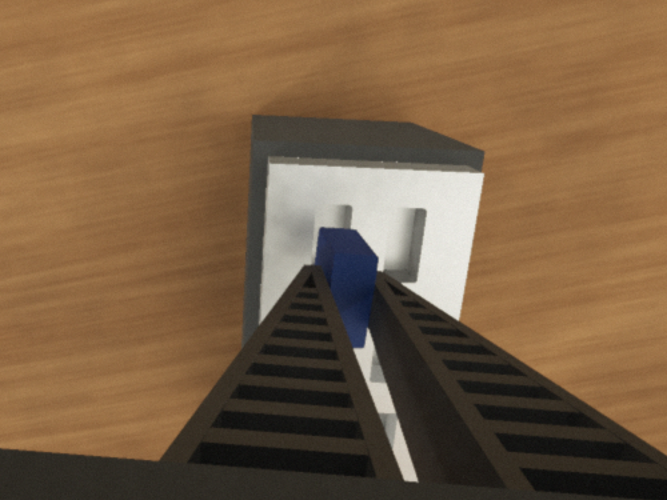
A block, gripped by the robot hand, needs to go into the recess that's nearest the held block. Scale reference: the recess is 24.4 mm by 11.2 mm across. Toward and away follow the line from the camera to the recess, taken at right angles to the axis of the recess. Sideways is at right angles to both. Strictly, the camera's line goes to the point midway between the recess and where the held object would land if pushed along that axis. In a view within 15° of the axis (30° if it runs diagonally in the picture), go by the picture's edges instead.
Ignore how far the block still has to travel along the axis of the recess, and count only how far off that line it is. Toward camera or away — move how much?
1.8 mm away from the camera.
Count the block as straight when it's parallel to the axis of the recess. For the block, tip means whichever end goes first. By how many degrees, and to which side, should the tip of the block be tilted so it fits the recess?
3° to the right
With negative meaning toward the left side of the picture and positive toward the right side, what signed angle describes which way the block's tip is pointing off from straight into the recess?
-3°
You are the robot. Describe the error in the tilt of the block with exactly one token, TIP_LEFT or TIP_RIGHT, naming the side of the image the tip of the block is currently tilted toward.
TIP_LEFT
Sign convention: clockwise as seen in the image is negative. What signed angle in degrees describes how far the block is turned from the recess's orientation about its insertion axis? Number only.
-2
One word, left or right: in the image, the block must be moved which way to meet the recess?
right
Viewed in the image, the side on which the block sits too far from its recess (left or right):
Left
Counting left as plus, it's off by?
2.6 mm
